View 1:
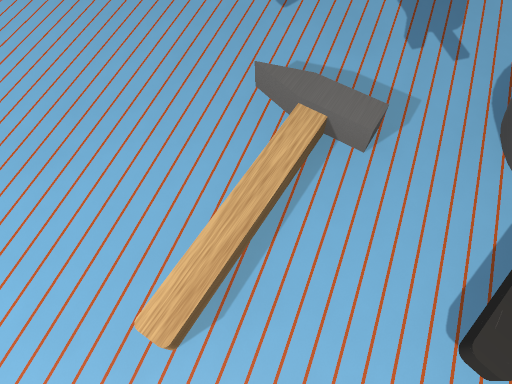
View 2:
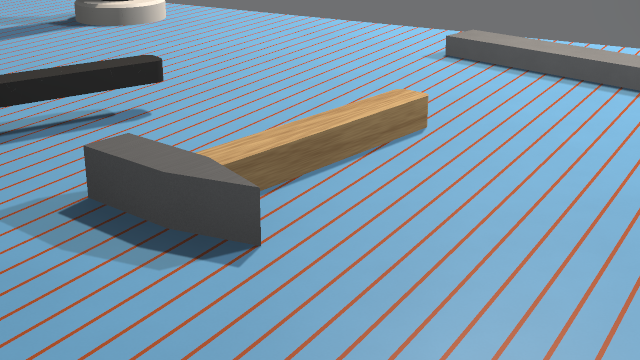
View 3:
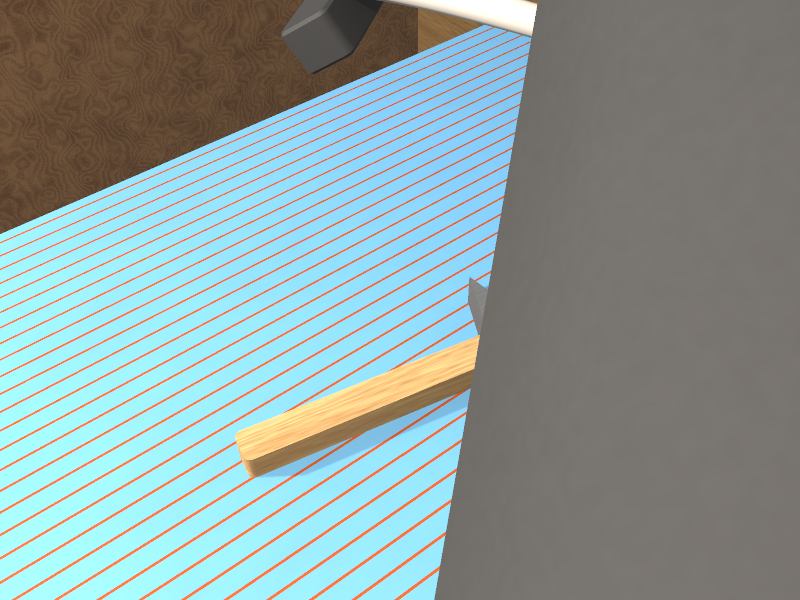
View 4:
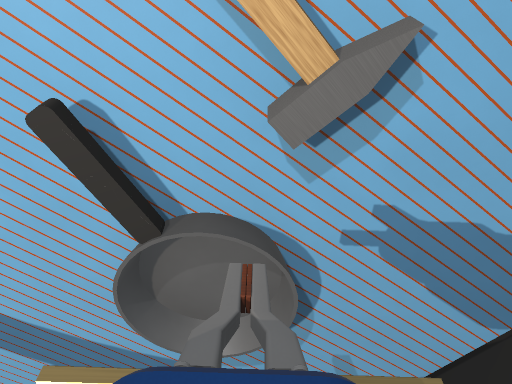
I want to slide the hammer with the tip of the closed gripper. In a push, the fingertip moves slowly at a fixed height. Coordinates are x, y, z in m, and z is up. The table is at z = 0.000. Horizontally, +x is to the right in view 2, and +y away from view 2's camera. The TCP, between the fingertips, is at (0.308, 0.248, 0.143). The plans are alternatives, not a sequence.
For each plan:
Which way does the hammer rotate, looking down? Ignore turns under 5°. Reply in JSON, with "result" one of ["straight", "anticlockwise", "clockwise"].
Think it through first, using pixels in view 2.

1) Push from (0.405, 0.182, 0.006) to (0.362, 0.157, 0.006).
Center of mass: (182, 178)
Path: (283, 216) to (178, 239)
Looking along the push, its line passes 0.051 m left of the center of mass.
Pushing on the left turns it clockwise.
Answer: {"result": "clockwise"}

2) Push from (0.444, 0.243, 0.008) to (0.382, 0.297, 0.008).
Center of mass: (182, 178)
Path: (365, 167) to (249, 135)
Looking along the push, its line passes 0.080 m right of the center of mass.
Pushing on the right turns it counterclockwise.
Answer: {"result": "anticlockwise"}

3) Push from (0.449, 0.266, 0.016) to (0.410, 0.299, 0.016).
Center of mass: (182, 178)
Path: (372, 138) to (300, 121)
Looking along the push, its line passes 0.101 m right of the center of mass.
Pushing on the right turns it counterclockwise.
Answer: {"result": "anticlockwise"}
